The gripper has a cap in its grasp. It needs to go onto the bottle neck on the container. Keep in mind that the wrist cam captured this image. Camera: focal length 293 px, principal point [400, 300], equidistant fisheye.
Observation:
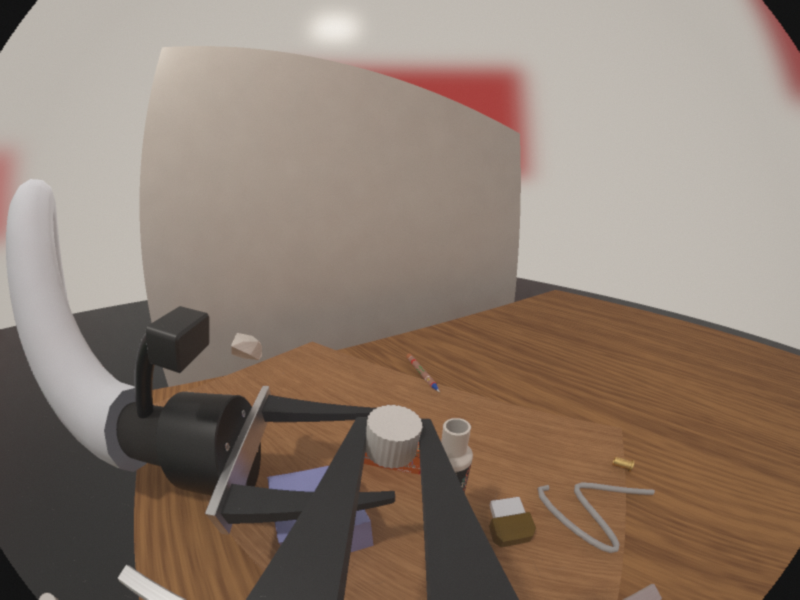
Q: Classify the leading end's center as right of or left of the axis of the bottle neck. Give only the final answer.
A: Left
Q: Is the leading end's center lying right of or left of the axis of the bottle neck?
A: Left
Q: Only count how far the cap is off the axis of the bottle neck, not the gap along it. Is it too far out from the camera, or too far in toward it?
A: Too far in toward the camera, 29 mm.
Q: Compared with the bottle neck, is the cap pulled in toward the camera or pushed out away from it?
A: Pulled in
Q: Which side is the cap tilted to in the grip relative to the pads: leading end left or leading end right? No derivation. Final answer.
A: Left
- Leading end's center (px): [390, 449]
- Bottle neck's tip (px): [457, 426]
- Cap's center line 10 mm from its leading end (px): [393, 432]
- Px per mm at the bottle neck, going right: 1.9
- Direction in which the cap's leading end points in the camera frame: [-0.12, 0.94, 0.31]
